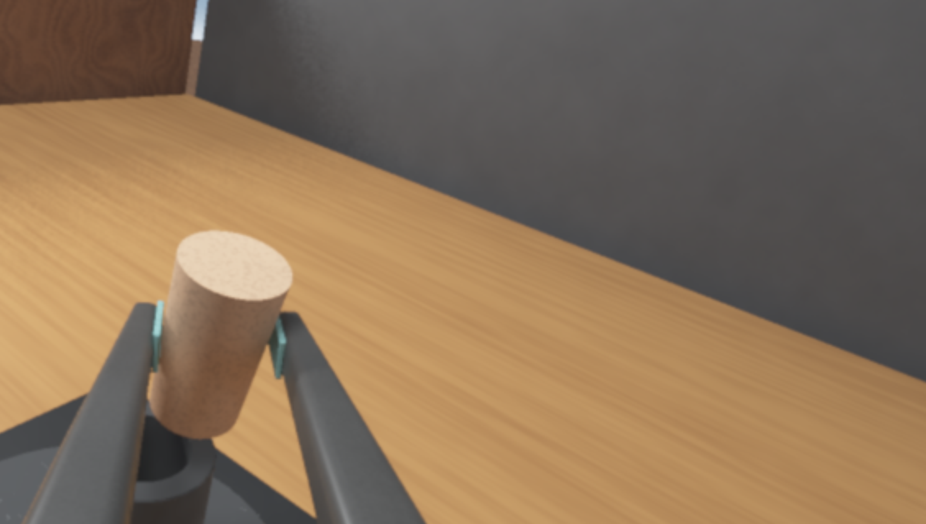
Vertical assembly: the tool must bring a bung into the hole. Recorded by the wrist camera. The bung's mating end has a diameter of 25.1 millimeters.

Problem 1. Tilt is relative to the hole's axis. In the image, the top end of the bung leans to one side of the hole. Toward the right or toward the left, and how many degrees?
Toward the right, 4.8°
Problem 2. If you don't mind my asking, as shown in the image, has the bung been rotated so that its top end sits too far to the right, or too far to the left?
Its top end sits 4.8° too far to the right.
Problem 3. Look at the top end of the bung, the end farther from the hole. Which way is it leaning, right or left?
Right
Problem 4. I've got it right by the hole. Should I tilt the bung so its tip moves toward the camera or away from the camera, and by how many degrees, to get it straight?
Tip toward the camera, 7.4°
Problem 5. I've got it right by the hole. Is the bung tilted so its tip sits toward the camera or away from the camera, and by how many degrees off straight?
Tip away from the camera, 7.4°
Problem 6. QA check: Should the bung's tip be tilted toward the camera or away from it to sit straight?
The tip should be tilted 7.4° toward the camera.
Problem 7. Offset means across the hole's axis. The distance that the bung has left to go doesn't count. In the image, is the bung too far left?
No
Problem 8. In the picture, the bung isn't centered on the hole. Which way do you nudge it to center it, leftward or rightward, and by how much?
Leftward, 11.7 mm
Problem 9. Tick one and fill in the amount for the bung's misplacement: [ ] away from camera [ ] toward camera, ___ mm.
Away from camera, 5.2 mm
